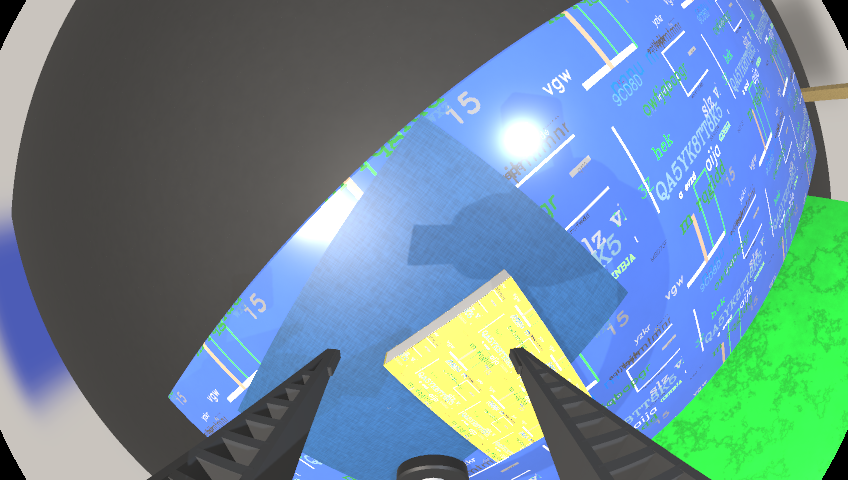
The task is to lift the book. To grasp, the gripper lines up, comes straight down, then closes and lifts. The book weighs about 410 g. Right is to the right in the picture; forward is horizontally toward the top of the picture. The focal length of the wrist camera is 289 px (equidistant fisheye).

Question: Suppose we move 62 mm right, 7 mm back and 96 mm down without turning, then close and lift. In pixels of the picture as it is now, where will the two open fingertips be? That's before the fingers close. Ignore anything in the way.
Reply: (455, 295) and (548, 291)

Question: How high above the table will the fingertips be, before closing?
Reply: 19 mm

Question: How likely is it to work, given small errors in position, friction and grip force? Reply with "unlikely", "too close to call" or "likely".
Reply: unlikely

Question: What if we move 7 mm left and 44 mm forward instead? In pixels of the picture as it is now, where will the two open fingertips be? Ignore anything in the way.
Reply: (314, 260) and (502, 259)

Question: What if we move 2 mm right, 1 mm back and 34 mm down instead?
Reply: (359, 323) and (495, 321)
